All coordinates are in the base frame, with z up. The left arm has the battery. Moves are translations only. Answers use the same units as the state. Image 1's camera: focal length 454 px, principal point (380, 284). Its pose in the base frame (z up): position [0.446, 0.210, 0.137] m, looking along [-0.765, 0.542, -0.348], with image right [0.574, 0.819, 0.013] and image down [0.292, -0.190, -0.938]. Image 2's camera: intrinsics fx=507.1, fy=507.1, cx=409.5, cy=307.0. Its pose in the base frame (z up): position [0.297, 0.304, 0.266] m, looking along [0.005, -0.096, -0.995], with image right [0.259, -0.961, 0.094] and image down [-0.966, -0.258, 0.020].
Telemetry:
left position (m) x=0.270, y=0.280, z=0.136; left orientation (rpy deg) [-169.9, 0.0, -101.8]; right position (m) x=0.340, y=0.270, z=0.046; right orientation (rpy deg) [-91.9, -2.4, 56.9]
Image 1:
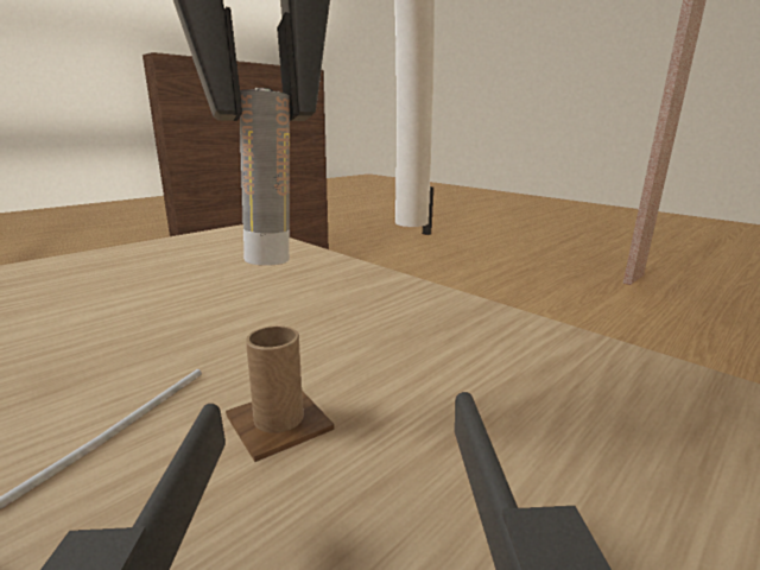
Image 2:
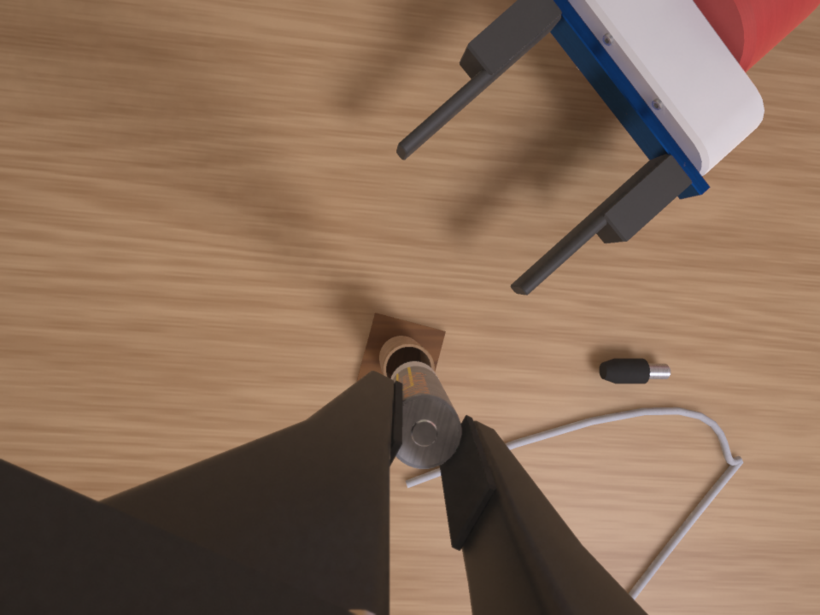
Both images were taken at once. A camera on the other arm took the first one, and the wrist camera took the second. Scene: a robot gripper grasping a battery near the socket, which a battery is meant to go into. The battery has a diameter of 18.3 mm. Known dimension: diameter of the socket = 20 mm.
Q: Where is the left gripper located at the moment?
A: x=0.270, y=0.280, z=0.136
